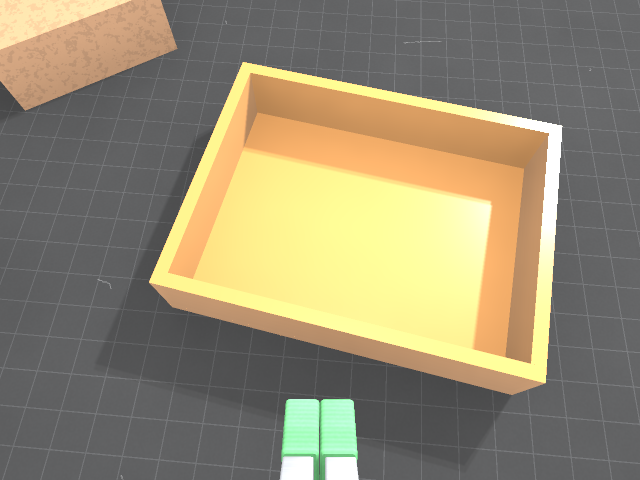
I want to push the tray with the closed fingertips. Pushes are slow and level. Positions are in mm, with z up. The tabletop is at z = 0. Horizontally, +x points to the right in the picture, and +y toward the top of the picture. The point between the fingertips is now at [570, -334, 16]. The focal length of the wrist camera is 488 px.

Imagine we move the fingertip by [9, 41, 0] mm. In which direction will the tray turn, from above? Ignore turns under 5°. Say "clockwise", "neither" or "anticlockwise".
neither

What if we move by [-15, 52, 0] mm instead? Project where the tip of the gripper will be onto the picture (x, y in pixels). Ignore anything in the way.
[271, 245]
